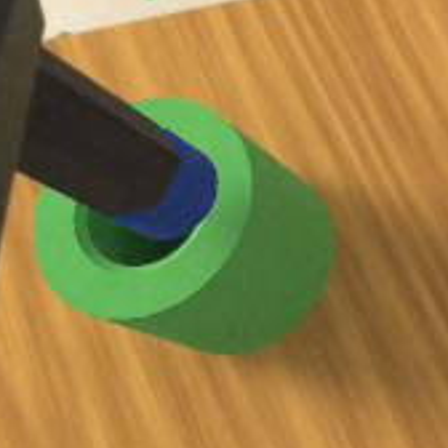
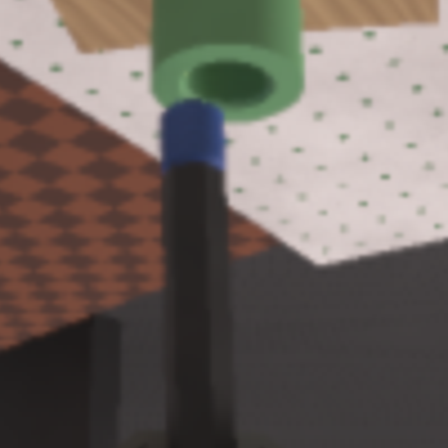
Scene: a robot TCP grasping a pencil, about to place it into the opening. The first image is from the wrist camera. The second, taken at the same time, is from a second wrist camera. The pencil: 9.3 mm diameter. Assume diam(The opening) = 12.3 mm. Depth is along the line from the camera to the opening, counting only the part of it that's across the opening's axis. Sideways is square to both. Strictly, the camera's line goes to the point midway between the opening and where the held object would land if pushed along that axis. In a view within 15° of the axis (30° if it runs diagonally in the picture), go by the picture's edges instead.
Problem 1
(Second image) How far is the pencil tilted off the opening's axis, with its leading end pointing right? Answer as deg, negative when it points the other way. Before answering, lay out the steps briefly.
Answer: Leading end at (191, 111)
30 mm back along its center line: (197, 307)
If it were straight, that would be at (189, 305)
The difference has a component of 7.5 px right
At about 7.44 px/mm, that's 7.5 / 7.44 = 1.0 mm
Its tail end leans asin(1.0 / 30) = 2° that way, so its leading end points left
Answer: -2

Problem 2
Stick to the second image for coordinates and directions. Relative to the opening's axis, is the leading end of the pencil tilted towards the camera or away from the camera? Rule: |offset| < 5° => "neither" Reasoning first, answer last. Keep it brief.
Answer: Leading end at (191, 111)
30 mm back along its center line: (197, 307)
If it were straight, that would be at (189, 305)
The difference has a component of 1.5 px away from the camera
At about 2.46 px/mm, that's 1.5 / 2.46 = 0.6 mm
Its tail end leans asin(0.6 / 30) = 1° that way, so its leading end points towards the camera
Answer: neither

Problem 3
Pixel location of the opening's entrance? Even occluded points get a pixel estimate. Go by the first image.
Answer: (142, 204)

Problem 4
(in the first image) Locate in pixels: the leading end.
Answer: (176, 194)

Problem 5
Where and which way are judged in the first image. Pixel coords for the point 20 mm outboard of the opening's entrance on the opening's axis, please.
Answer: (58, 159)

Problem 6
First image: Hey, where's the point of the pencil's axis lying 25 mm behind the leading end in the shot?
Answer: (62, 128)

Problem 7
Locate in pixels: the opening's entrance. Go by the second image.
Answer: (227, 86)

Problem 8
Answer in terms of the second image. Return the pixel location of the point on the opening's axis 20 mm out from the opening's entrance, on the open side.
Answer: (227, 209)

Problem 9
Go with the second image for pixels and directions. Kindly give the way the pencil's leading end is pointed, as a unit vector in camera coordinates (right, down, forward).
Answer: [-0.02, -0.97, 0.22]

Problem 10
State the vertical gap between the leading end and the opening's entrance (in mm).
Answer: 4.3 mm

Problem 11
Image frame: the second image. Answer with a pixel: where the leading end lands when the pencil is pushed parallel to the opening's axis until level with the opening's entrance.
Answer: (192, 85)

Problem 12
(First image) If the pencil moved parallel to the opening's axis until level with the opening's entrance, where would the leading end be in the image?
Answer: (191, 203)
